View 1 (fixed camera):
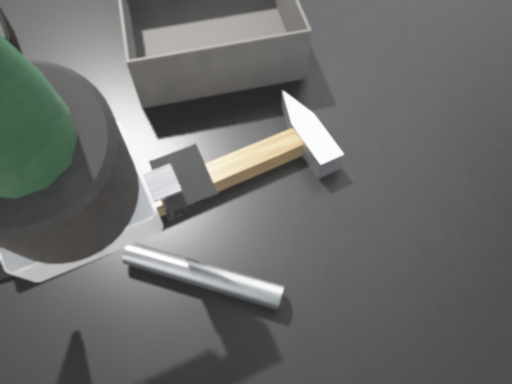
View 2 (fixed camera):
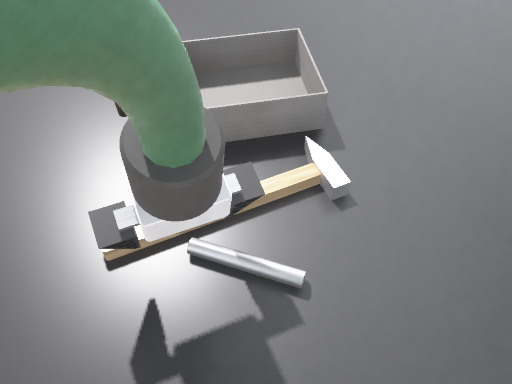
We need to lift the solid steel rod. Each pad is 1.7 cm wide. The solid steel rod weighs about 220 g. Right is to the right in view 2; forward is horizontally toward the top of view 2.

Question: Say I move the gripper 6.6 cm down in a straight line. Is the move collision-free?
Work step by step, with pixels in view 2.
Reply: Path of the gripper's tip: (181, 224) to (188, 261)
Height above the table: 5.0 cm to -1.6 cm
After 4.9 cm, a finger hits the table at (148, 273).
Answer: No
